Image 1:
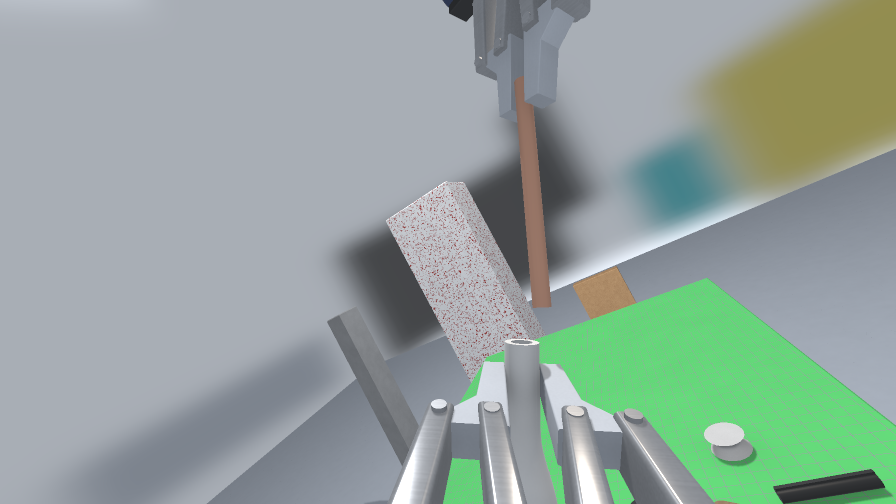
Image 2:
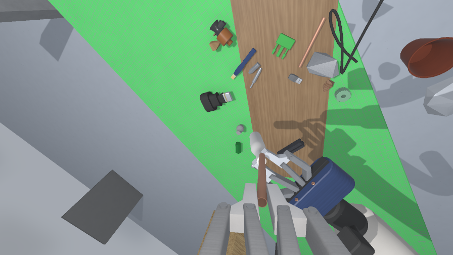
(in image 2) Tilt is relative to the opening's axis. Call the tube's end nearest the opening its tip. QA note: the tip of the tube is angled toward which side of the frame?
Right
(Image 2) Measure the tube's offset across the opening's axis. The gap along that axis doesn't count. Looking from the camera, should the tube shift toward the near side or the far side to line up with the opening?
Far side
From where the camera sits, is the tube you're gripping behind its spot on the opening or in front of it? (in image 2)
In front
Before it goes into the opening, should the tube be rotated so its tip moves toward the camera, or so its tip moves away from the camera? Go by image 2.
It should be rotated so its tip moves toward the camera.
